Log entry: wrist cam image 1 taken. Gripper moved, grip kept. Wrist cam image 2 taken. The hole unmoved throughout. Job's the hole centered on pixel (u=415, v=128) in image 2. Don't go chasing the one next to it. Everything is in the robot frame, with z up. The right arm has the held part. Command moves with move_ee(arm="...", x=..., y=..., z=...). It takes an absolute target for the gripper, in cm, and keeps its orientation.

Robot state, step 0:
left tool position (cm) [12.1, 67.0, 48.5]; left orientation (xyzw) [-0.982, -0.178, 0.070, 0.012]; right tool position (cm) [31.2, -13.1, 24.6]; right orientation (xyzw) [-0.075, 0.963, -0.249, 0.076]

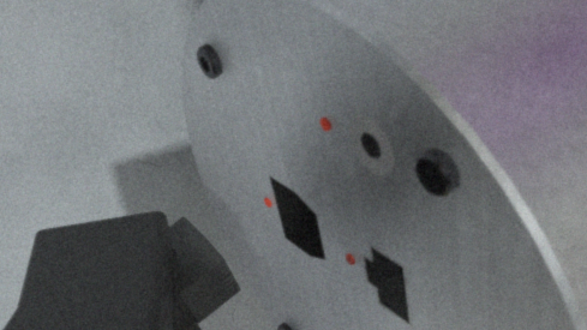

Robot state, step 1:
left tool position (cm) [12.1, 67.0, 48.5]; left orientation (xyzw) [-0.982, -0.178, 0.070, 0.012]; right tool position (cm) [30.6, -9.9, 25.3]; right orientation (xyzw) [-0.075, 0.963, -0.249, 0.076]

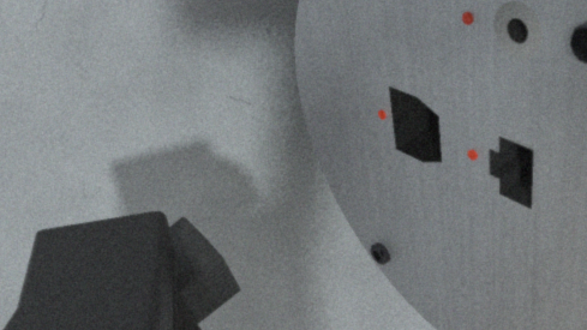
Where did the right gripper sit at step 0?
[31.2, -13.1, 24.6]

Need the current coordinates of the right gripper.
[30.6, -9.9, 25.3]
